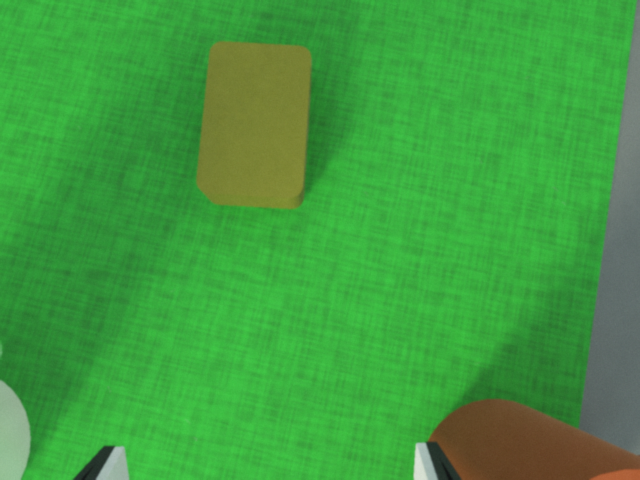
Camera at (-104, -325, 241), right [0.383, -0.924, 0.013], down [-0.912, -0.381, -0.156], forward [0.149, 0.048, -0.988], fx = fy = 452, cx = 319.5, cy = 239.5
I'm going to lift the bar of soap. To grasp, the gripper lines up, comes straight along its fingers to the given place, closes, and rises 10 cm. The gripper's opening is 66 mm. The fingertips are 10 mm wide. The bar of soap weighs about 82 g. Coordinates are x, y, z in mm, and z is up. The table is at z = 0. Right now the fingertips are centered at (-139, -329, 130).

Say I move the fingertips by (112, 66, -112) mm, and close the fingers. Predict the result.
It's held firmly, and lifts cleanly.

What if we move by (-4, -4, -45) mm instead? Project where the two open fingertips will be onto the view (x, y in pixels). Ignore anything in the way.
(189, 432) and (391, 430)

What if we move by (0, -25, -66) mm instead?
(261, 431) and (439, 429)

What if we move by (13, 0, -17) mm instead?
(174, 395) and (417, 392)
